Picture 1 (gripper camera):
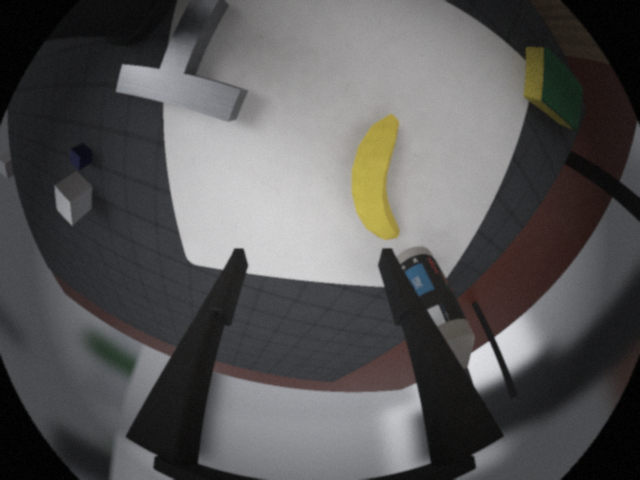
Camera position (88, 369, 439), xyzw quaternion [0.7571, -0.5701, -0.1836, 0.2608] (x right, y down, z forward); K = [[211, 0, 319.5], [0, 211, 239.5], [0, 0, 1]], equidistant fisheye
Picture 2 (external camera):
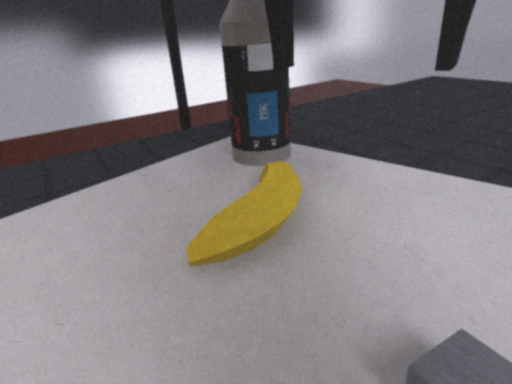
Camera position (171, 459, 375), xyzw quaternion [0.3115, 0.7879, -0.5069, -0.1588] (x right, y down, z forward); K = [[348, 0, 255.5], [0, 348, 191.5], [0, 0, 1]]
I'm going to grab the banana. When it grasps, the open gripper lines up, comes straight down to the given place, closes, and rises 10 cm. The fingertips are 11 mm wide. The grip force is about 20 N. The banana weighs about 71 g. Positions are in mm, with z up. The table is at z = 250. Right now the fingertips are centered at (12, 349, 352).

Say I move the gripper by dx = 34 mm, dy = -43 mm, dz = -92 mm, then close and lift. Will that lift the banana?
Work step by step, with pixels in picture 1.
Open fingertips: (327, 168) and (408, 173)
Their height above the table: 9 mm
Way in: clear.
The fingers overlap it by 19 mm from their tips.
Width at the pads: 33 mm
Once gripped, the pads press on it head-on.
Weight: about 71 g
Center of mass: (376, 188), 19 mm horizontally from the middle of where it's gripped
The pads can hold that.
Answer: Yes.

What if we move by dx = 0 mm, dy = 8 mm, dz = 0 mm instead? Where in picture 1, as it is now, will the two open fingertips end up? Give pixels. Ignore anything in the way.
(232, 253) and (366, 254)

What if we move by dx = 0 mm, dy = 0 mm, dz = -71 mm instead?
(268, 200) and (358, 200)
